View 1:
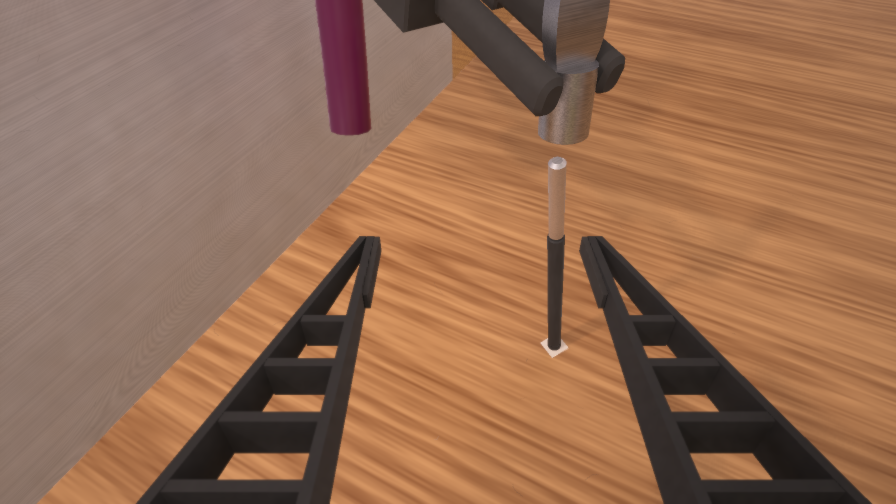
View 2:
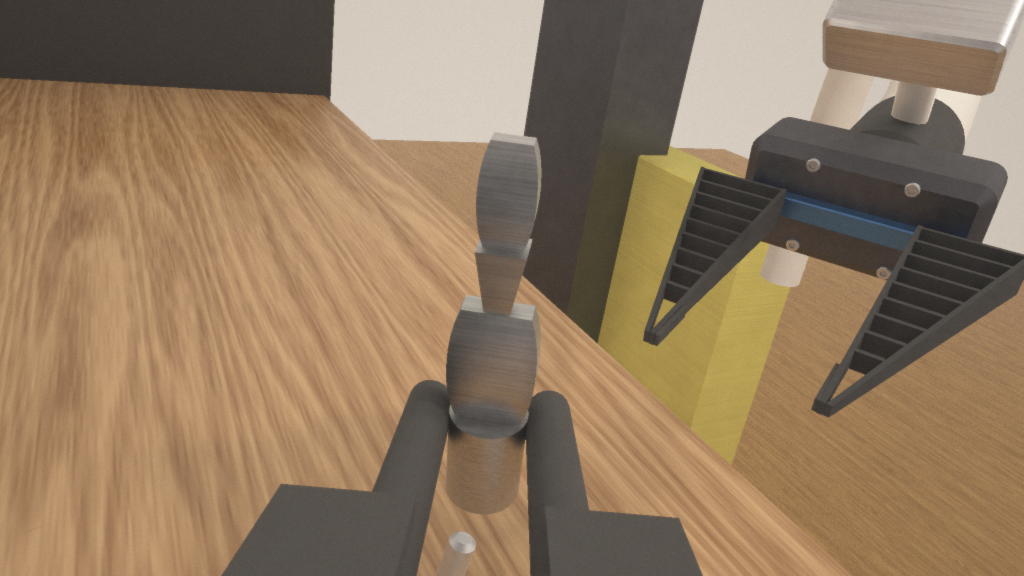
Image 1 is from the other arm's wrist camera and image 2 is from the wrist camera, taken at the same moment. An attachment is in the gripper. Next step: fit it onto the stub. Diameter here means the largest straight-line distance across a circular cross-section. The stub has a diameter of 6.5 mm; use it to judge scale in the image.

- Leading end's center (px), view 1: (563, 133)
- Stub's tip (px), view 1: (557, 160)
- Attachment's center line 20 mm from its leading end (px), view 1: (569, 72)
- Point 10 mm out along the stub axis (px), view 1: (557, 138)
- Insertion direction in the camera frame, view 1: [0.16, 0.57, 0.80]
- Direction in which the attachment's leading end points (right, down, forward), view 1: [0.05, 0.75, 0.66]
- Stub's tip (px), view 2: (464, 538)
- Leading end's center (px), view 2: (482, 486)
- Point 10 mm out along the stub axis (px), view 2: (476, 506)
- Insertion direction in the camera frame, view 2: [-0.31, 0.86, 0.41]
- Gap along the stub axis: 13.8 mm
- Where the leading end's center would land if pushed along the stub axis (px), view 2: (465, 530)
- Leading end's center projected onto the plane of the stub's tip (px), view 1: (562, 163)
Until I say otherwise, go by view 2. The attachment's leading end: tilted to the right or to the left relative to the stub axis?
Right
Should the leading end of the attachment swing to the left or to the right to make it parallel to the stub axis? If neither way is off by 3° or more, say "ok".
Left
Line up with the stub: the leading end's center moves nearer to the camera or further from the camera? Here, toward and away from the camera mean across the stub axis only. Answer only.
Nearer
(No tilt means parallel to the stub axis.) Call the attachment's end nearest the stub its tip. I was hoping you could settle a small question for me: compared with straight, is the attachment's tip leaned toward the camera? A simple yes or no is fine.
No
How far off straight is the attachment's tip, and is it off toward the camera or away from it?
10°, away from the camera
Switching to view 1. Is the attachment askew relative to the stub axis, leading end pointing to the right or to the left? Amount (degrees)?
4° left
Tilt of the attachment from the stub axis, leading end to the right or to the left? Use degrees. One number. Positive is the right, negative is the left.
-4
